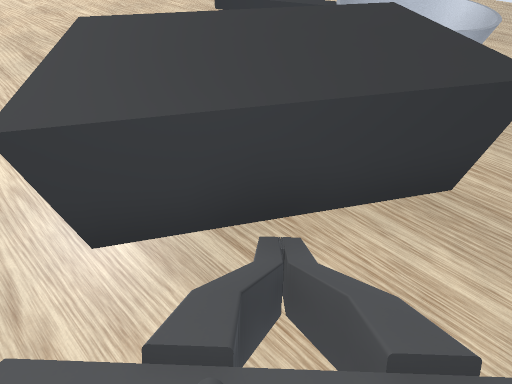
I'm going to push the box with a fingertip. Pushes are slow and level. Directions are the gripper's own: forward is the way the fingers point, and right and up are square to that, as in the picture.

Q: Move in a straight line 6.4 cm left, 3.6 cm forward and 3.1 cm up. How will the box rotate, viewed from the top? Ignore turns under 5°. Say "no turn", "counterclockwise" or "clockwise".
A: clockwise

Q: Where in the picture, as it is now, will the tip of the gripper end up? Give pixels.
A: [168, 180]

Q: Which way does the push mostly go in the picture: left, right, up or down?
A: left

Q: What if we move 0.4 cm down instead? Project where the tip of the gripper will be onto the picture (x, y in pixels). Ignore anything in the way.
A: [278, 267]

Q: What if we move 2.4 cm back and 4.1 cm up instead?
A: [288, 174]

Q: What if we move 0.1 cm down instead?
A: [279, 259]

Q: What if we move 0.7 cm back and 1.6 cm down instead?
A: [278, 298]
